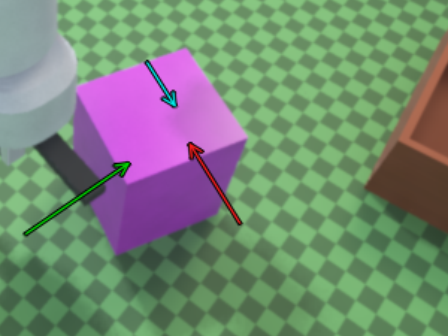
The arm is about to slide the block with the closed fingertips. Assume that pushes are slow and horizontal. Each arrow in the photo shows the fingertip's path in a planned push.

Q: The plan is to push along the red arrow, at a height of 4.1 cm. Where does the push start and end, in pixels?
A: From (239, 223) to (190, 144)

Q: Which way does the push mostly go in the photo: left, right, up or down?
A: up

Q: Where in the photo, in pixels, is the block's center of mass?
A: (150, 154)

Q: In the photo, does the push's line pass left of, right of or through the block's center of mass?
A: Right of it

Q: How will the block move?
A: It slides, and turns counterclockwise by about 40° (seen from above).
